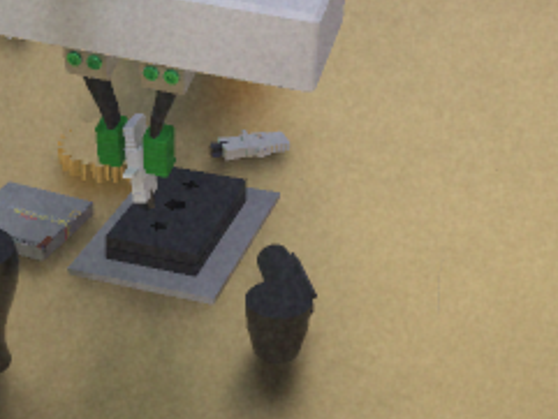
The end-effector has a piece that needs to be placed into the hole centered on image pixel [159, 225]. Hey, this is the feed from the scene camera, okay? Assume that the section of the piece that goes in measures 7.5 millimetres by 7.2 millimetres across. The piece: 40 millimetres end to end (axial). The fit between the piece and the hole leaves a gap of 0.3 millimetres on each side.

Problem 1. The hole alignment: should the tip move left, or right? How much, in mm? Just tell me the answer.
Right, 4.7 mm

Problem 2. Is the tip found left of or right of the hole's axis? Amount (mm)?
Left, 4.7 mm

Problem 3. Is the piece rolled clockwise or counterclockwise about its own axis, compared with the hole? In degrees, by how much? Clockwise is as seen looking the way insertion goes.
Hard to tell from this view: somewhere between 7 degrees clockwise and 53 degrees counterclockwise. A closer look or another angle would help.

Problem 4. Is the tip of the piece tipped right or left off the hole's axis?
Right

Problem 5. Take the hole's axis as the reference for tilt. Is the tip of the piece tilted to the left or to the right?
The tip is tilted to the right.

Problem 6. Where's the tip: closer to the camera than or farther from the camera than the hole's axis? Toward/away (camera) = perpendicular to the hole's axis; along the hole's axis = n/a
Closer

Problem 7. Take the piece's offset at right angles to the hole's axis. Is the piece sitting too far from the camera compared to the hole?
No

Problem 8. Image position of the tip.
(147, 206)

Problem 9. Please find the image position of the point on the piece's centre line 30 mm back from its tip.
(137, 142)

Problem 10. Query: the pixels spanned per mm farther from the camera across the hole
1.2

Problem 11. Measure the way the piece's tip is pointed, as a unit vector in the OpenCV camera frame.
[0.13, 0.86, 0.50]

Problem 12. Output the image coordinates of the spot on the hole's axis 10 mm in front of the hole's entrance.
(158, 205)

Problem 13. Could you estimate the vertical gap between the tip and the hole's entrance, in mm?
13.3 mm

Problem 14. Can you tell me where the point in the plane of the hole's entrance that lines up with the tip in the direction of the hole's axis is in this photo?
(148, 233)

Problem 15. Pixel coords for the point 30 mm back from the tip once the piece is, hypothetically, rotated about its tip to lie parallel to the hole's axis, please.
(146, 143)
